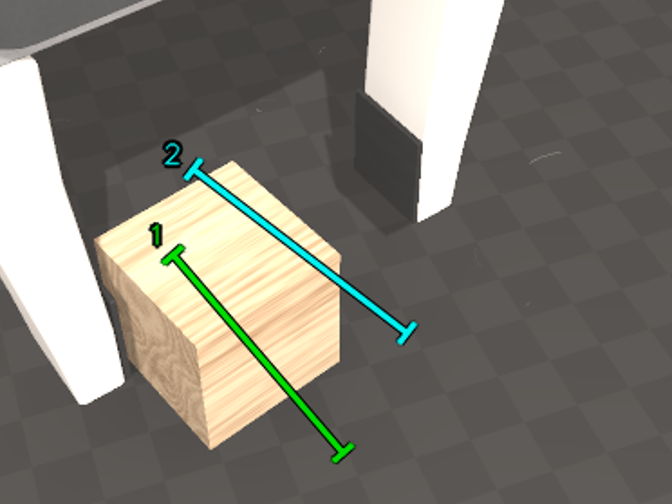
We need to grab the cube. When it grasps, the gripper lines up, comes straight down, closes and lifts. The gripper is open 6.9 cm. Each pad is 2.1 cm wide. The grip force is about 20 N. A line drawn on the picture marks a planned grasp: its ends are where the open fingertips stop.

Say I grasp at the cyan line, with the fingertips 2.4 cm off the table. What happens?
It's held firmly, and lifts cleanly.
